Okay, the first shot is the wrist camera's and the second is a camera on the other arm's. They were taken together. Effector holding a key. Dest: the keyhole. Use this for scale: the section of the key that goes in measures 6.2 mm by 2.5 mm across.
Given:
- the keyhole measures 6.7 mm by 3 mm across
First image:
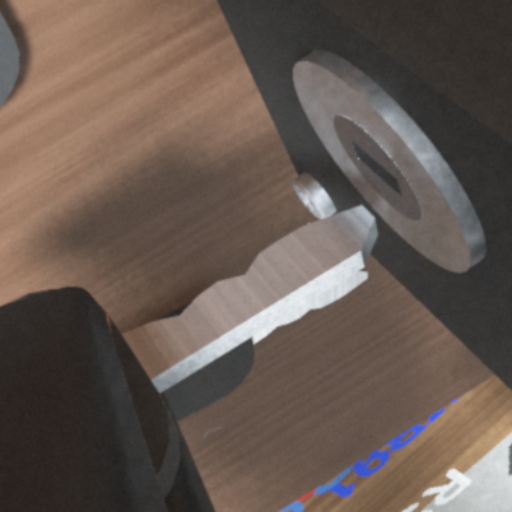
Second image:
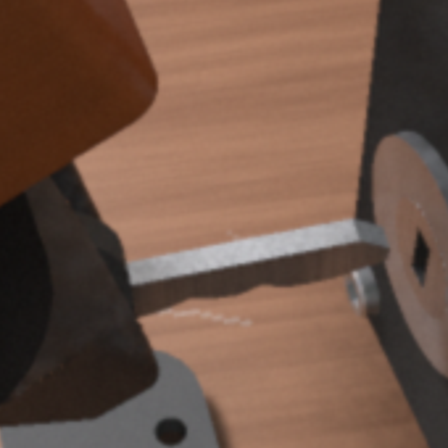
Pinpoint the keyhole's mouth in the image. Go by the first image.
(376, 167)

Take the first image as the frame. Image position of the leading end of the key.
(370, 219)

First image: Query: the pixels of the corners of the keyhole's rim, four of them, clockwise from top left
(350, 139), (396, 178), (403, 197), (357, 157)

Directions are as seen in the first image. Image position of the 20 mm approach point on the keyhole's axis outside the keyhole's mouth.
(203, 297)

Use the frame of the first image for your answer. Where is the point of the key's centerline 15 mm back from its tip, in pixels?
(228, 307)

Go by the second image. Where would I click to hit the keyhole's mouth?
(421, 258)

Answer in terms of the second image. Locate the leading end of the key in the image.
(385, 242)

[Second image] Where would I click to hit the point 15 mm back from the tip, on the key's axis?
(230, 273)

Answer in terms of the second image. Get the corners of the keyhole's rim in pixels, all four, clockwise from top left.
(418, 226), (430, 250), (423, 289), (411, 266)

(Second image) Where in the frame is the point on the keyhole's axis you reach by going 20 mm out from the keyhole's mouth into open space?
(225, 314)

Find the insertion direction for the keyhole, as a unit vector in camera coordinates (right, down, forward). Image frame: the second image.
[0.95, -0.27, 0.14]

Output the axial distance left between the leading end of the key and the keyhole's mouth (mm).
4.0

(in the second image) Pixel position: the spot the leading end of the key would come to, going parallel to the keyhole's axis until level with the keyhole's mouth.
(425, 231)

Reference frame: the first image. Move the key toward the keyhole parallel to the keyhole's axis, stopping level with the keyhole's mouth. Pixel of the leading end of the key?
(406, 192)

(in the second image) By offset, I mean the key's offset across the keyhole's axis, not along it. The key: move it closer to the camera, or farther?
Farther

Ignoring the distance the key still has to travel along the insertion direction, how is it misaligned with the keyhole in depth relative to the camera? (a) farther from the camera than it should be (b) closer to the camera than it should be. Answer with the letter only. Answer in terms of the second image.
b

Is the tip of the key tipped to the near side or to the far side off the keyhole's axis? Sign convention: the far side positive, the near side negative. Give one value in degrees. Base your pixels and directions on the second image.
-5

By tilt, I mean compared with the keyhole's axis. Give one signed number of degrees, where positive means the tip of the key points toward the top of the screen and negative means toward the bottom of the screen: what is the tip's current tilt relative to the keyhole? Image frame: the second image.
-5

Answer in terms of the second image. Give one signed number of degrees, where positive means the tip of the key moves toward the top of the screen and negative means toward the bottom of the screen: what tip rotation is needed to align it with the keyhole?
5

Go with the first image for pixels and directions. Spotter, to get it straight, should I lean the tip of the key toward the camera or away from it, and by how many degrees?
Toward the camera, 5°

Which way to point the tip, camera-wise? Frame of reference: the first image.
Toward the camera.
